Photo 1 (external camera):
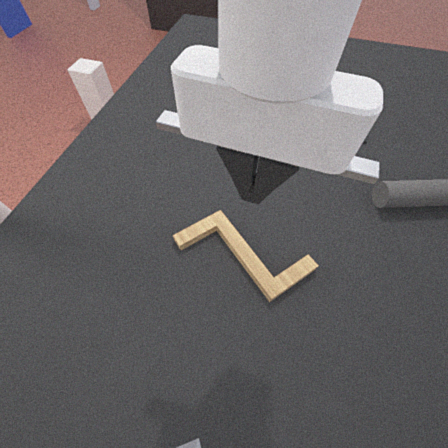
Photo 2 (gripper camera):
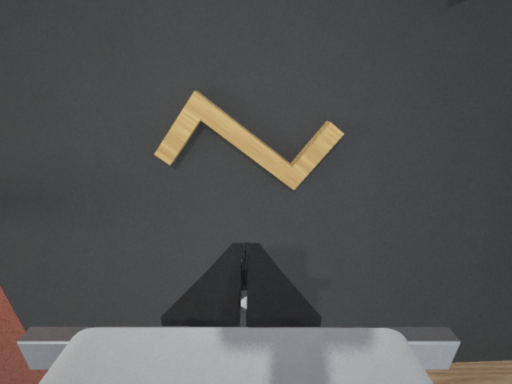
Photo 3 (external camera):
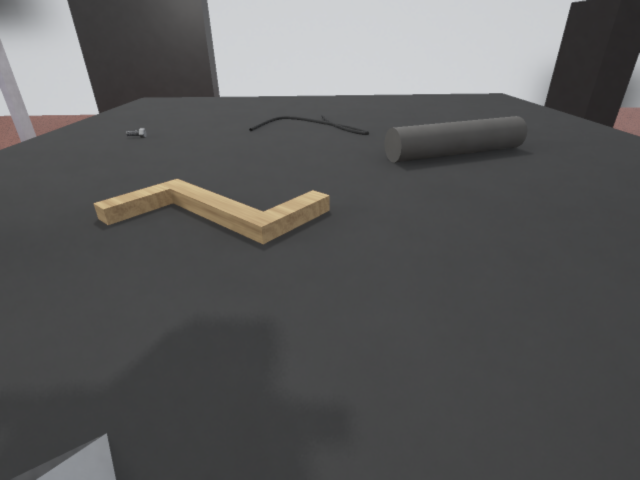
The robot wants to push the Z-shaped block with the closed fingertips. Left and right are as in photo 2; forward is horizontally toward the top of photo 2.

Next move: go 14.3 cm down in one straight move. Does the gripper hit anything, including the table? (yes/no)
no
